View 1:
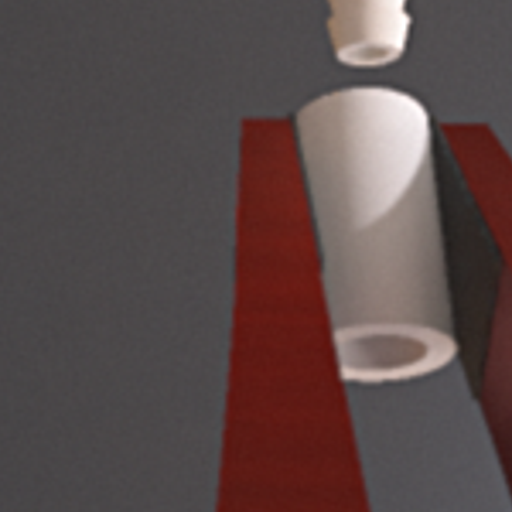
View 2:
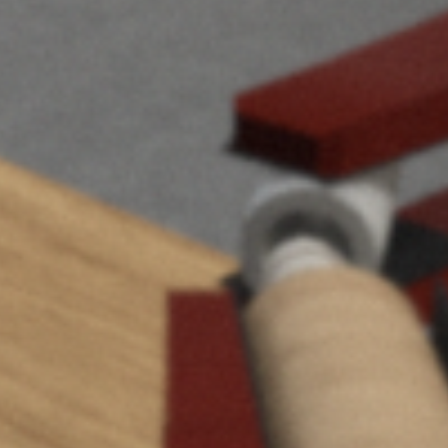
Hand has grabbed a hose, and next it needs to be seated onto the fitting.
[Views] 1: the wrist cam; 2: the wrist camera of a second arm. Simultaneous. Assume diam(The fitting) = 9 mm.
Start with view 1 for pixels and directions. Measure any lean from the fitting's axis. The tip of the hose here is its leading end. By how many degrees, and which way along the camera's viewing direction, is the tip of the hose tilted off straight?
15° away from the camera

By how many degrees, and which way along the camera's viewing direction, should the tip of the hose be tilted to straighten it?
15° toward the camera

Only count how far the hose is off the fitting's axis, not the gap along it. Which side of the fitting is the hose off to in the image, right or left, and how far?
Left, 1.4 mm

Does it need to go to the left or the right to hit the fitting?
right

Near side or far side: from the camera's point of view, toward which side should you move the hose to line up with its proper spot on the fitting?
Far side

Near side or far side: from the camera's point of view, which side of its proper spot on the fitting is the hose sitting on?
Near side

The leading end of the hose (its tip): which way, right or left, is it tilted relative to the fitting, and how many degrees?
Left, 3°

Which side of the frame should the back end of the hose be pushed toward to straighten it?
Left

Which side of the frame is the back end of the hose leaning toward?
Right
